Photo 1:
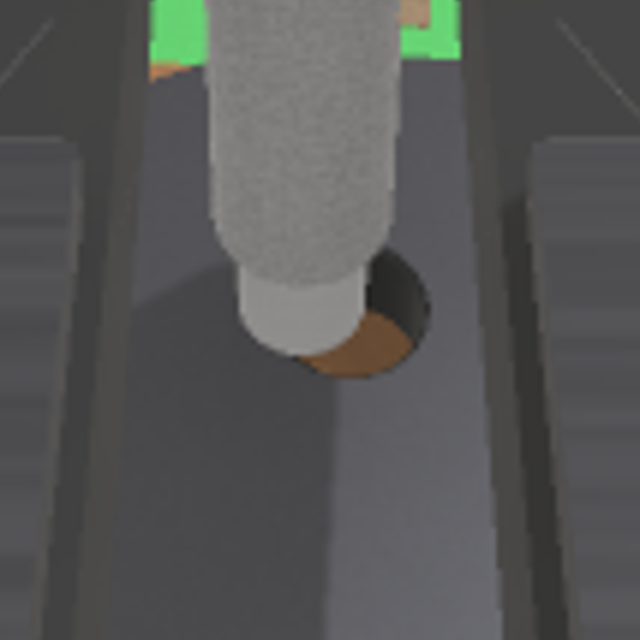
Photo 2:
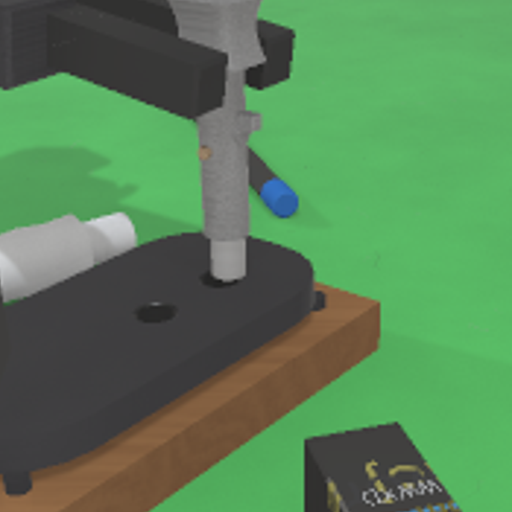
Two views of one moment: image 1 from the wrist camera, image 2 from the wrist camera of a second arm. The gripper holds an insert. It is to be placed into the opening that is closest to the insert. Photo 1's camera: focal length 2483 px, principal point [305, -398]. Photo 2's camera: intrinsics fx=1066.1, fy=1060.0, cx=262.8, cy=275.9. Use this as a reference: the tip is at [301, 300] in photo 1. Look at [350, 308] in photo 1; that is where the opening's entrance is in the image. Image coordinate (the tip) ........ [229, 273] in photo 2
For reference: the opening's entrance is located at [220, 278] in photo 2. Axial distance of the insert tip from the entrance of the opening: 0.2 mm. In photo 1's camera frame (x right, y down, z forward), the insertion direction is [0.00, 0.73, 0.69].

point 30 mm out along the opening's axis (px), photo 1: [357, 17]
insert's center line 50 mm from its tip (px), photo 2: [218, 63]
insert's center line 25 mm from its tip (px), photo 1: [303, 64]
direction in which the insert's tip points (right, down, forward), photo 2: [0.03, 0.90, 0.43]

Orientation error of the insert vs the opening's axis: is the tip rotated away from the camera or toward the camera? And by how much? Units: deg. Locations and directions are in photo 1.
0°
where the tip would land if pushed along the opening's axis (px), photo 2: [229, 274]
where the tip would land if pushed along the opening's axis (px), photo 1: [301, 302]
